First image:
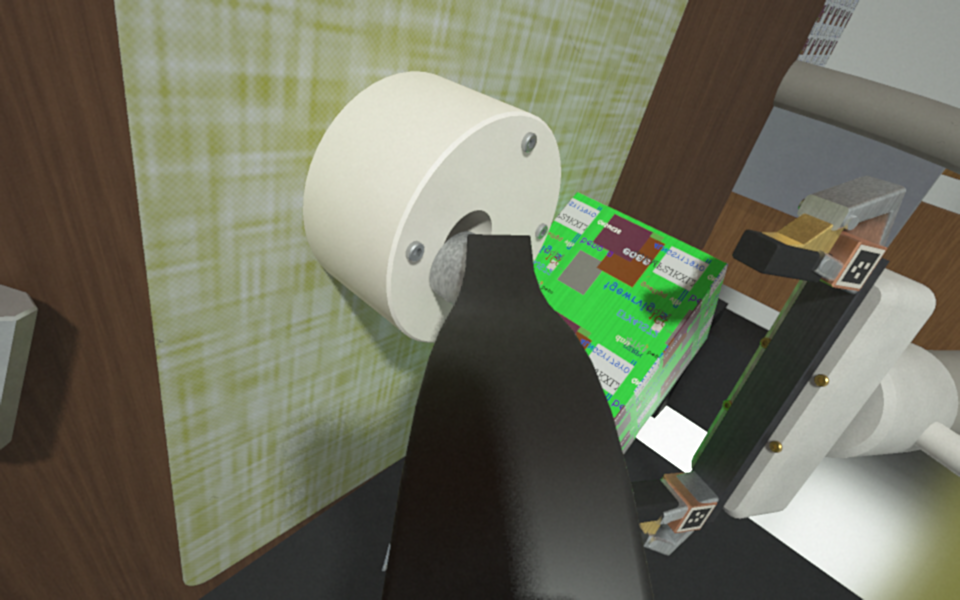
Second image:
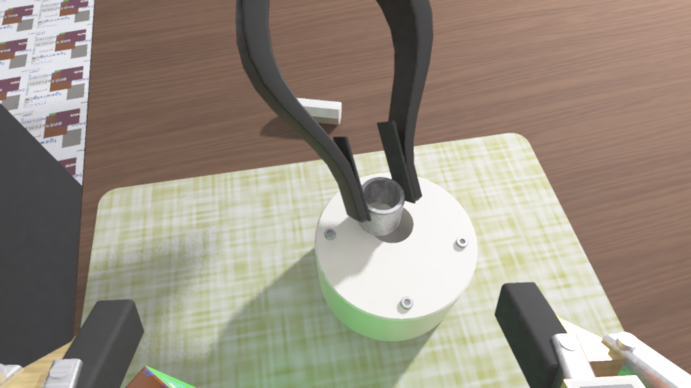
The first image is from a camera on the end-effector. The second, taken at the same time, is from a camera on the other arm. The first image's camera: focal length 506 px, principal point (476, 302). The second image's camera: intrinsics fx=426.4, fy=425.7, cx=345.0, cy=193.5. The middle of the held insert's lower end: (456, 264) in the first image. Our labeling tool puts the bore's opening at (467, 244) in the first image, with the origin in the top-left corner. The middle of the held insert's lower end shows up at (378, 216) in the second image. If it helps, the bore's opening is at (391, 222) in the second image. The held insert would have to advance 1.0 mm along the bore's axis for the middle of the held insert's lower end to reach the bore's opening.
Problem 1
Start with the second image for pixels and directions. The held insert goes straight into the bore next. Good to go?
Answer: No. Tilt the held insert's back end 4° toward the camera, pivoting on its leading end. Move the held insert 6.9 mm right and 1.7 mm toward the camera. Then guide it straight in.
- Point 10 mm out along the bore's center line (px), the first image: (490, 258)
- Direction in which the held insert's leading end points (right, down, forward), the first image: [-0.69, -0.48, 0.54]
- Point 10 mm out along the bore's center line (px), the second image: (393, 213)
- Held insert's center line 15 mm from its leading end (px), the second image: (381, 200)
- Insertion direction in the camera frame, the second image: [0.00, 0.52, 0.85]
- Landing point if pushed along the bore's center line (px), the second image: (378, 217)
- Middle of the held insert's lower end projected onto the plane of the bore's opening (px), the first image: (454, 262)
